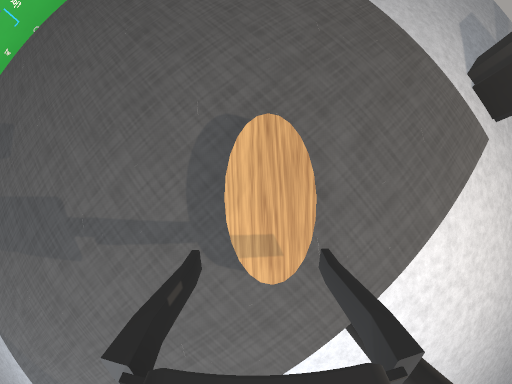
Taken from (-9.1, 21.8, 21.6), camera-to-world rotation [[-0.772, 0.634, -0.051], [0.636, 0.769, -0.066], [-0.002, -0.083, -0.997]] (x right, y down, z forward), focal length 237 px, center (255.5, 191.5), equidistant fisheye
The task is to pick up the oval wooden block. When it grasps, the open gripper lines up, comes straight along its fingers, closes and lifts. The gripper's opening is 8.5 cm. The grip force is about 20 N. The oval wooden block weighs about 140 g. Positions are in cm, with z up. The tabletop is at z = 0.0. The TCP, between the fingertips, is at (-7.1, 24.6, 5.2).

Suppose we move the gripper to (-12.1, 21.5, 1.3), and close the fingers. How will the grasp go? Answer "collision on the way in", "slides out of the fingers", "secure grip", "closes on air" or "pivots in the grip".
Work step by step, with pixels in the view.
Open fingertips: (232, 187) and (328, 186)
Their height above the table: 1.3 cm
Way in: a finger hits the oval wooden block at (224, 202).
Answer: collision on the way in

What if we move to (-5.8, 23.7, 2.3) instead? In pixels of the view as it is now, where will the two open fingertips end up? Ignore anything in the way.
(190, 253) and (291, 253)

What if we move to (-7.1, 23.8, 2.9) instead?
(200, 246) and (306, 245)

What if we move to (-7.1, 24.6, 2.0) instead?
(209, 252) and (310, 251)
